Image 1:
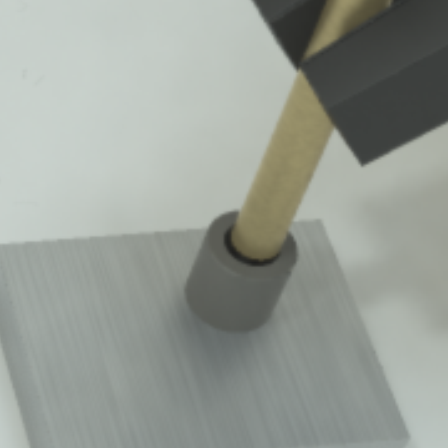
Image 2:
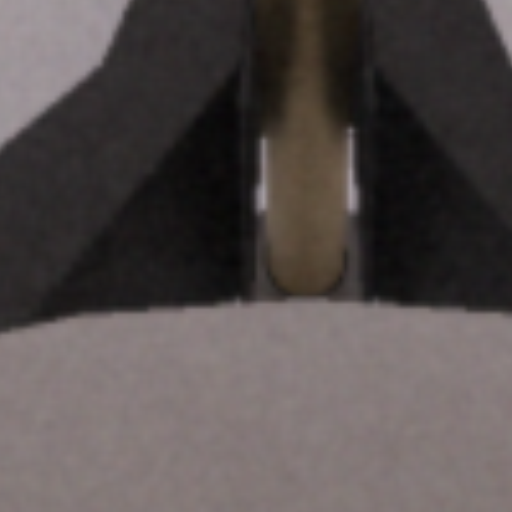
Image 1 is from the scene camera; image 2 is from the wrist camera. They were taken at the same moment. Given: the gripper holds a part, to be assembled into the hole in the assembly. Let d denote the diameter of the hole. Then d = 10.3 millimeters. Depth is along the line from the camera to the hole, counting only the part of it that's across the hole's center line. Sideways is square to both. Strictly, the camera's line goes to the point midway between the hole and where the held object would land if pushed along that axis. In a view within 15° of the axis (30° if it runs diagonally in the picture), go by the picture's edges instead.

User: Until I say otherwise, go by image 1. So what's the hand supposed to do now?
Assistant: It's lined up and straight, so guide it straight in.
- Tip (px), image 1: (256, 239)
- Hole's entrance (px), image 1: (252, 244)
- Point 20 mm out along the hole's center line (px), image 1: (284, 171)
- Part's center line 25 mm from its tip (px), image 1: (295, 147)
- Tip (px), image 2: (306, 258)
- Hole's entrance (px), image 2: (306, 258)
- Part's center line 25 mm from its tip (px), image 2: (306, 173)
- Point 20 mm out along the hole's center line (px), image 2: (306, 193)
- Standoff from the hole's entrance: 1.1 mm
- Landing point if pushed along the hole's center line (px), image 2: (306, 261)
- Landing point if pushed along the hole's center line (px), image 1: (254, 243)
